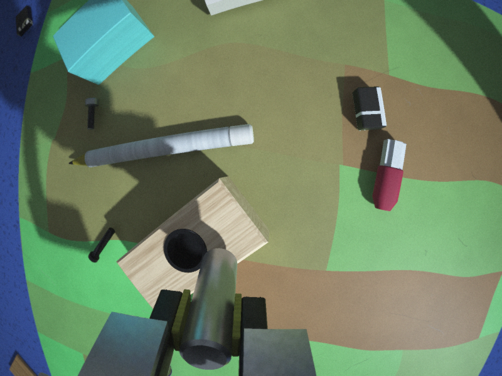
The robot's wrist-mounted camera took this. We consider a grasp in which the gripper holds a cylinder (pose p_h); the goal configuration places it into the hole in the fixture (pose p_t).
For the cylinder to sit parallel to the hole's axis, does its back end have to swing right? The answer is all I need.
No
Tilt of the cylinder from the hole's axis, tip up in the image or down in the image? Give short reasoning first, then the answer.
Tip at x=220, y=261
50 mm back along its center line: x=206, y=347
If it were straight, that would be at x=186, y=316
The difference has a component of 33.0 px down in the image
At about 2.61 px/mm, that's 33.0 / 2.61 = 12.6 mm
Its back end leans asin(12.6 / 50) = 15° that way, so its tip points up in the image
=> Up
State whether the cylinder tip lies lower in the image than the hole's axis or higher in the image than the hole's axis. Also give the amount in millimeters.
Lower, 2.0 mm
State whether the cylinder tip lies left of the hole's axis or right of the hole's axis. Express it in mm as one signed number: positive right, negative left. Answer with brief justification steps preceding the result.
Tip at x=220, y=261, hole at x=184, y=251
Gap along the axis ≈ 5.6 mm
Pushed straight in, it lands at x=222, y=257
Its miss has a component of 37.9 px right
Scale that way ≈ 1.99 px/mm
Offset = 37.9 / 1.99 = 19.0 mm
=> 19.0
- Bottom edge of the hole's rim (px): x=185, y=269
